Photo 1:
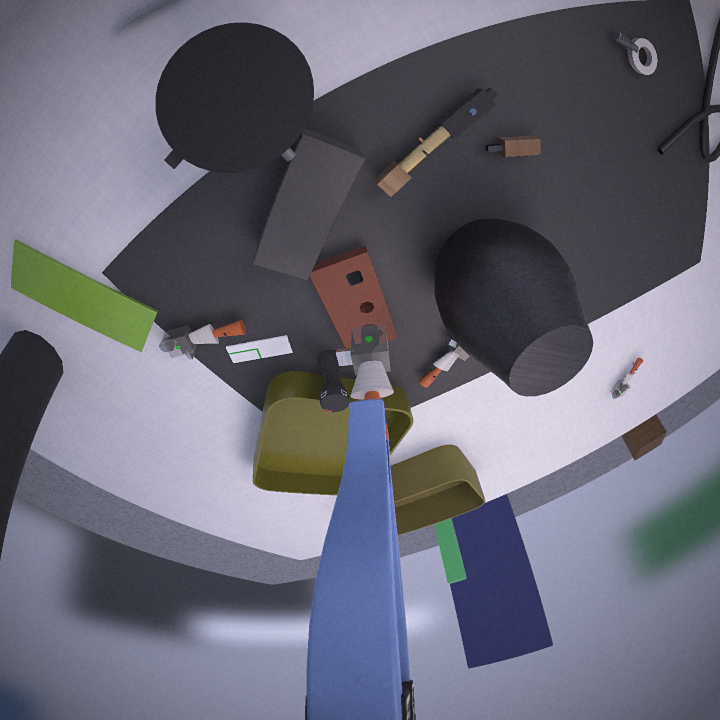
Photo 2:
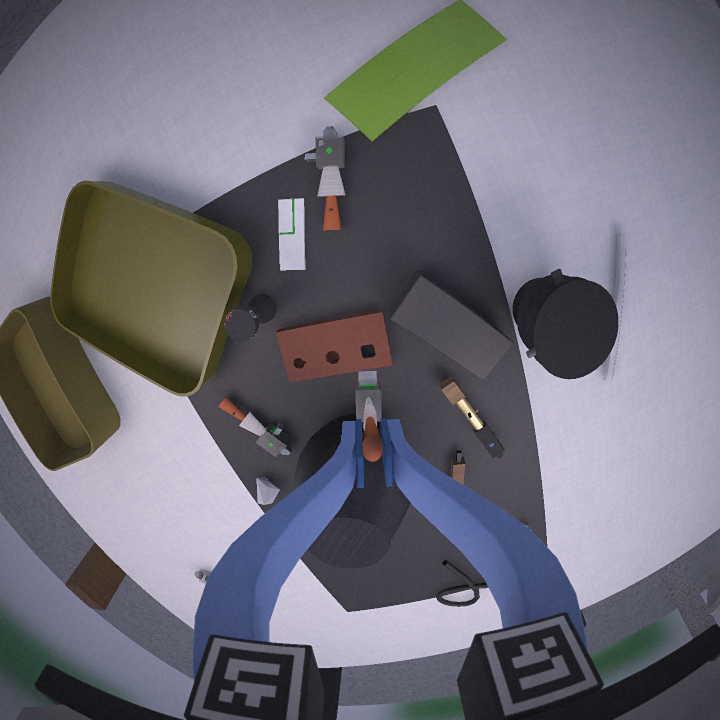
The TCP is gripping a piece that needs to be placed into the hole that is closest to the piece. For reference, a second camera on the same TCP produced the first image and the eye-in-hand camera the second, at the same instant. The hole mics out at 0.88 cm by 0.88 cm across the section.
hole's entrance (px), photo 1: [354, 278]
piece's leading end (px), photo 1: [369, 327]
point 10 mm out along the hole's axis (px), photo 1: [356, 286]
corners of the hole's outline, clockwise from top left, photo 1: [345, 275], [359, 270], [363, 281], [350, 286]
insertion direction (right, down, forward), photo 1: [-0.12, -0.70, 0.71]
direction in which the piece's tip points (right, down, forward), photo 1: [0.00, -0.66, 0.75]
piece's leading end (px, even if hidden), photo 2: [366, 387]
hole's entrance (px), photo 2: [368, 351]
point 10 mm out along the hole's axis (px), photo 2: [367, 356]
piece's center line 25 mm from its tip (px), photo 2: [368, 404]
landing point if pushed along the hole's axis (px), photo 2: [370, 354]
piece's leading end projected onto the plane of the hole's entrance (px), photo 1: [357, 275]
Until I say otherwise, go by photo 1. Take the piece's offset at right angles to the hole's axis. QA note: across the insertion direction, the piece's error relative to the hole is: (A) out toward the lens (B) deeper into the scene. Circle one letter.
A
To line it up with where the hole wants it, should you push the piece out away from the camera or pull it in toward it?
Push out
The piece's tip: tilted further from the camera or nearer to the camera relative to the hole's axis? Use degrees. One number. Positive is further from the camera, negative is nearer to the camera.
+5
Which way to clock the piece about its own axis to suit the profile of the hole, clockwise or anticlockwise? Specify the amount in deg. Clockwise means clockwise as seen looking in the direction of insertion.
10° anticlockwise
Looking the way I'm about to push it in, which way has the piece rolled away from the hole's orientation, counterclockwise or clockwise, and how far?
Clockwise, 10°.
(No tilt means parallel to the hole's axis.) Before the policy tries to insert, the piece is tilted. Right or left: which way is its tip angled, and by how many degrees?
Right, 6 degrees
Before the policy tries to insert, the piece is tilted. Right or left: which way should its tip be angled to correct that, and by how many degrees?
Left, 6 degrees
